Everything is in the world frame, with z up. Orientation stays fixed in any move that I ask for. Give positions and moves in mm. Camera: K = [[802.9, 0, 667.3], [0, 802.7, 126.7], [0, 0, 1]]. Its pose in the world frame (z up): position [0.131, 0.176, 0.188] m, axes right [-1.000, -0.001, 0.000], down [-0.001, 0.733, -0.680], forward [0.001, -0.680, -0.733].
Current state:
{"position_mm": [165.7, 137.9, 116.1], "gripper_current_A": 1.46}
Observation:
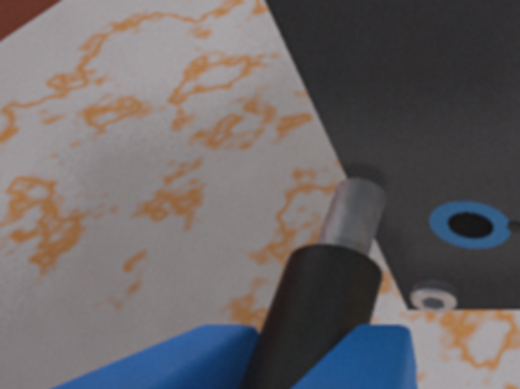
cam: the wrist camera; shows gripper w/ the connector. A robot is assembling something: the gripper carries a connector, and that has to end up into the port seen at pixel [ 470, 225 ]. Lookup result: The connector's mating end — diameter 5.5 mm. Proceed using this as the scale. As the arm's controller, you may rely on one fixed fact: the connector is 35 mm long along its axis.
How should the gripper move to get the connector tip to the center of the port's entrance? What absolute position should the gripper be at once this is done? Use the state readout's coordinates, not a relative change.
[157.2, 131.9, 100.5]

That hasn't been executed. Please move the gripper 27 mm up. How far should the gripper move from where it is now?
[0.0, 0.0, 27.0]
